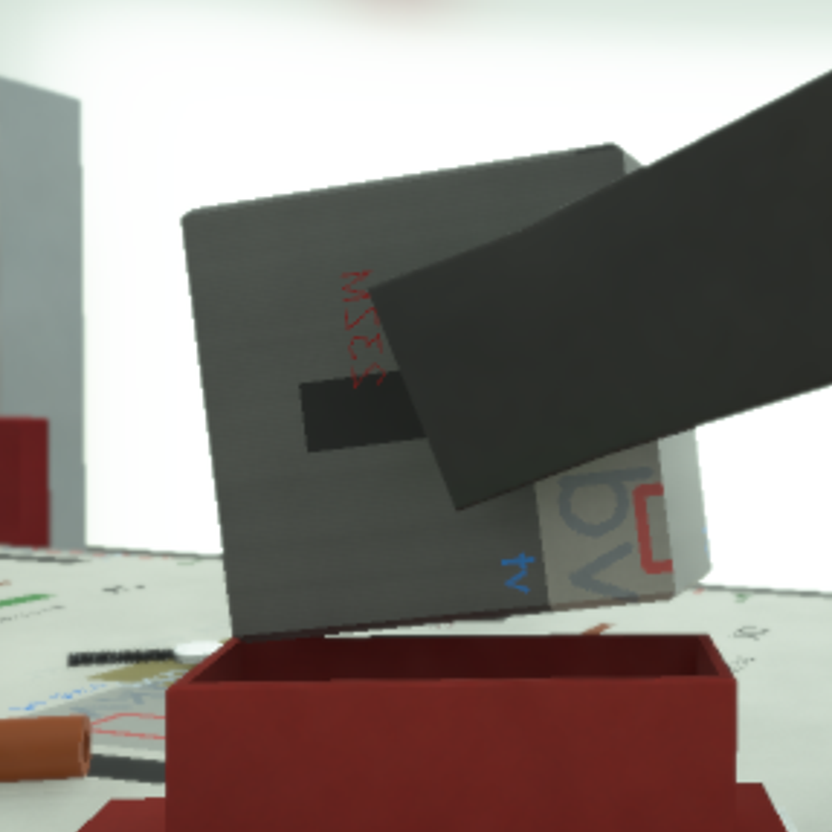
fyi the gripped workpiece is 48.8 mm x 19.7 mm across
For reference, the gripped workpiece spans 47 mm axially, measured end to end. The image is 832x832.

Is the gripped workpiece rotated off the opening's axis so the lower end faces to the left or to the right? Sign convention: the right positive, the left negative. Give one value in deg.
7

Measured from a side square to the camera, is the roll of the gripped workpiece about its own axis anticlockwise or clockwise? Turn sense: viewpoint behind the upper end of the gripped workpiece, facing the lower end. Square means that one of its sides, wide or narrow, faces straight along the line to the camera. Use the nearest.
clockwise

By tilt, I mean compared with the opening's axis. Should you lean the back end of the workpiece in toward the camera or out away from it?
toward

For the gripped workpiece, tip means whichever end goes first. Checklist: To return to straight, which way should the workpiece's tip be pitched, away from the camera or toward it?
The tip should be pitched 4° away from the camera.

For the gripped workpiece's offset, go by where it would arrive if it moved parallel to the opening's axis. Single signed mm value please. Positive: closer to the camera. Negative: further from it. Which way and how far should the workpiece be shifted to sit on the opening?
7

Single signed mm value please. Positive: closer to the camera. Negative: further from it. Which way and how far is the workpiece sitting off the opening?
-7

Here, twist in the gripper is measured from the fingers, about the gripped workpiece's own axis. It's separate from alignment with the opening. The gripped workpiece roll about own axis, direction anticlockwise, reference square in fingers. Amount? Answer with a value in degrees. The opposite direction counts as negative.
-16

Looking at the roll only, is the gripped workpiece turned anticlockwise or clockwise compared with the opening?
clockwise

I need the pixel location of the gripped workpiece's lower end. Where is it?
(483, 610)

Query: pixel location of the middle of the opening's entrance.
(469, 656)

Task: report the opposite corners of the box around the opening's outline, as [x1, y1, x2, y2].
[188, 634, 719, 682]

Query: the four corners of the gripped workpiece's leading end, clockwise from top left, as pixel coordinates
(247, 643), (326, 618), (704, 579), (669, 600)

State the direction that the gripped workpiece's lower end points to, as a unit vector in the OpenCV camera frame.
[0.12, 0.99, 0.02]

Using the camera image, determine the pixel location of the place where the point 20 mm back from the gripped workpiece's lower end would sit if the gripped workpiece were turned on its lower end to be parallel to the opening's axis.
(484, 430)

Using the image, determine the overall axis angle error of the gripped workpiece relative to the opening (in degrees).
8 degrees
